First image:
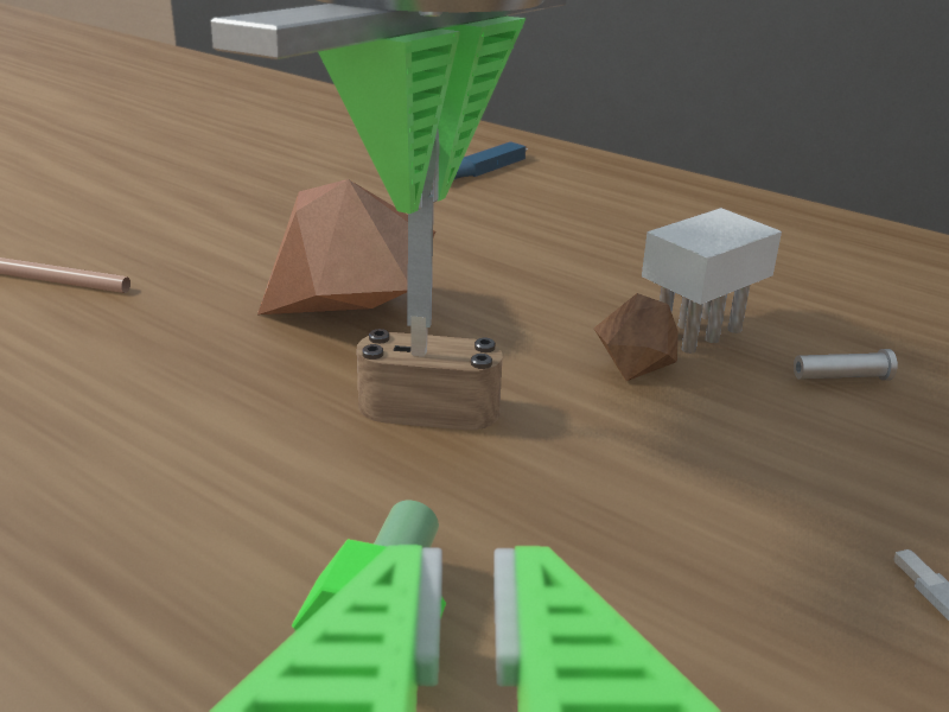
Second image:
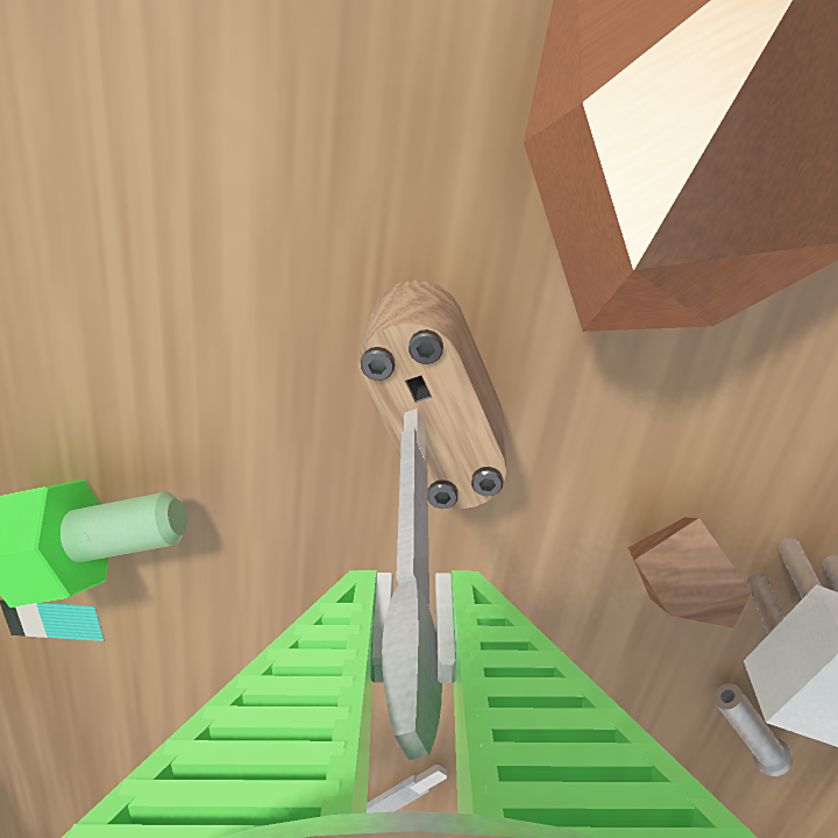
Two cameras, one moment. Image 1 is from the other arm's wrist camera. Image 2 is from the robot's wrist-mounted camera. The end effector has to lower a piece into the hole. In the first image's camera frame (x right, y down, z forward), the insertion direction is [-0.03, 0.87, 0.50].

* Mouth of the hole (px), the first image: [402, 348]
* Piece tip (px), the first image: [419, 354]
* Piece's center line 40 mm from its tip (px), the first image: [420, 218]
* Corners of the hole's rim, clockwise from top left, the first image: [395, 345], [411, 347], [409, 351], [393, 350]
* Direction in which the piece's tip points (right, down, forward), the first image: [-0.04, 0.90, 0.44]
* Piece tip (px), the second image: [414, 417]
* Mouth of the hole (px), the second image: [418, 389]
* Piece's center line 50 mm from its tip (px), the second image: [413, 613]
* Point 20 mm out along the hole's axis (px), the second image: [410, 451]
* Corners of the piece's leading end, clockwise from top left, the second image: [406, 411], [416, 408], [423, 423], [412, 426]
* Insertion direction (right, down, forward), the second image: [0.06, -0.53, 0.85]
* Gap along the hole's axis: 0.2 mm
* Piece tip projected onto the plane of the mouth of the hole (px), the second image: [414, 417]
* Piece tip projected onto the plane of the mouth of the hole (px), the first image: [419, 355]
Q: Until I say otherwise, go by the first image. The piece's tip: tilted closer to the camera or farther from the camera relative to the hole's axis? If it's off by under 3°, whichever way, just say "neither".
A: Closer
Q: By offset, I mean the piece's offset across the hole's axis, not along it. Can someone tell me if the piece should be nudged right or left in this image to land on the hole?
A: It should be nudged left.
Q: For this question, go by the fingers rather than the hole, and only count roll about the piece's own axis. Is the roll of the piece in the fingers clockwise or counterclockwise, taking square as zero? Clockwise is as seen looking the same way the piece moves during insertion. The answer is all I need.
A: Counterclockwise
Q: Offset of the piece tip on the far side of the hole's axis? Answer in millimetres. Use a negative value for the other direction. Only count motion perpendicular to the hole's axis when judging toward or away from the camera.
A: -3.8
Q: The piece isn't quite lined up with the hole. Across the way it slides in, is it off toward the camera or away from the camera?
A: toward
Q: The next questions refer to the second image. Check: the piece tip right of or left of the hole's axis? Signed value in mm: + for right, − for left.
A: 0.0
